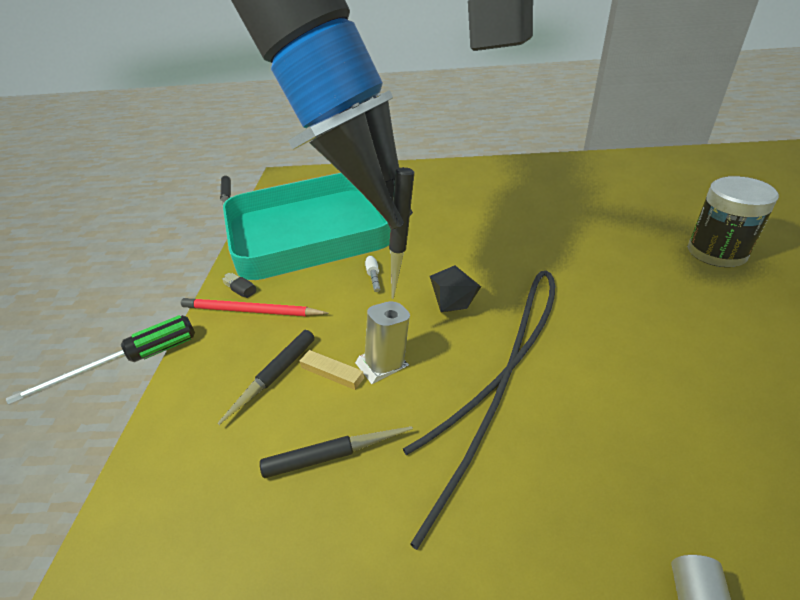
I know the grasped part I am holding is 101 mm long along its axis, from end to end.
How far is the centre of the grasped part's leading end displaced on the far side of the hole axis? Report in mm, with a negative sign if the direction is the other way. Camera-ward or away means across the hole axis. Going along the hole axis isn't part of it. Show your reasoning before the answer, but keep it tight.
Tip at [392, 298], hole at [391, 314]
Gap along the axis ≈ 0.2 mm
Pushed straight in, it lands at [392, 298]
Its miss has a component of 16.0 px farther from the camera
Scale that way ≈ 0.77 px/mm
Offset = 16.0 / 0.77 = 20.8 mm
=> 20.8
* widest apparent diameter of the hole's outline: 14 px
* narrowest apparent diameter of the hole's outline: 8 px
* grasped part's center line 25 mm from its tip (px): [395, 270]
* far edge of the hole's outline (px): [391, 310]
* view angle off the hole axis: 54°
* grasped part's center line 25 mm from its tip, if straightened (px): [395, 270]
